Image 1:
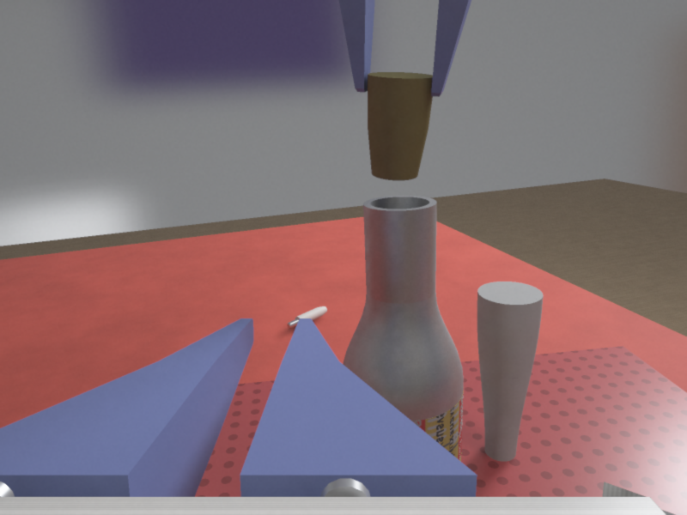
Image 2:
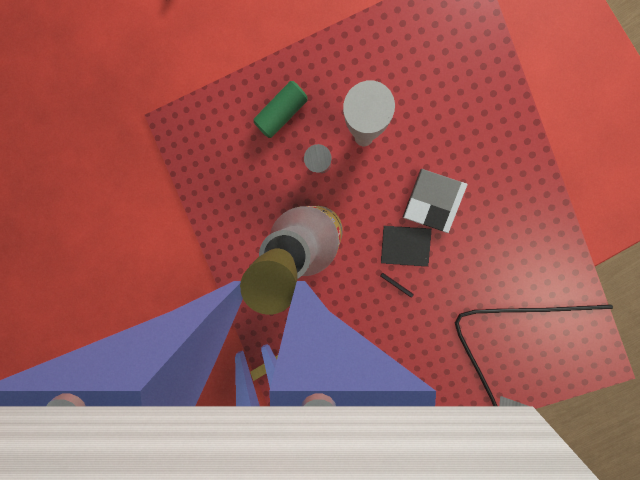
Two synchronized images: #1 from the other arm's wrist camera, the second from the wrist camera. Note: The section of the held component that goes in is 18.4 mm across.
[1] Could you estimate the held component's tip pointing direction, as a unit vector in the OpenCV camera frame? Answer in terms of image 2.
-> [0.00, -0.19, 0.98]

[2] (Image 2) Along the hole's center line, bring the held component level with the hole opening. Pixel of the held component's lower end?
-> (282, 261)

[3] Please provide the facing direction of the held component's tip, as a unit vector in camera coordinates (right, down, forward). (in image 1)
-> [-0.02, 0.91, 0.42]

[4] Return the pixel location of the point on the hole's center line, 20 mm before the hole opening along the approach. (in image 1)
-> (399, 139)

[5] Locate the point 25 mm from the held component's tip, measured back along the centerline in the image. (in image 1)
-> (400, 91)

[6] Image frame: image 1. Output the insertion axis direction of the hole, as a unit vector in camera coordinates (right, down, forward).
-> [0.05, 0.95, 0.31]

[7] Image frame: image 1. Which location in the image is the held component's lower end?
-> (394, 174)

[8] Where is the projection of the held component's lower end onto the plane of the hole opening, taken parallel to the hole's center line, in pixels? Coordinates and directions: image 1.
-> (395, 204)

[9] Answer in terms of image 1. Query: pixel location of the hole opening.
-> (399, 202)

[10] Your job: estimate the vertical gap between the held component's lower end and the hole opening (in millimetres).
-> 10 mm

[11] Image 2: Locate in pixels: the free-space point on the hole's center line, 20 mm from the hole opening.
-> (274, 263)

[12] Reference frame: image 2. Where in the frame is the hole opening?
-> (284, 256)

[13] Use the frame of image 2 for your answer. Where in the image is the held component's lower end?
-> (277, 265)

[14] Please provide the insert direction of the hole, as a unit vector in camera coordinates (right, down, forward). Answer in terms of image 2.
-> [0.10, -0.10, 0.99]

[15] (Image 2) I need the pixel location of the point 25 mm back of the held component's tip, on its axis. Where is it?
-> (270, 283)

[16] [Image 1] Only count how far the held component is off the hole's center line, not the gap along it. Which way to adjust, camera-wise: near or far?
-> Far.

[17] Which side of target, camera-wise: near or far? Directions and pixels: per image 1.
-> Near.

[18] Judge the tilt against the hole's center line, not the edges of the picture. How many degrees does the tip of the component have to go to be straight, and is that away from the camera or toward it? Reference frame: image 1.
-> 7°, toward the camera

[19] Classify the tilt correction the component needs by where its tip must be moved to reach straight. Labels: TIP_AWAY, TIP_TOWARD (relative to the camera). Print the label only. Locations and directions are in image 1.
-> TIP_TOWARD
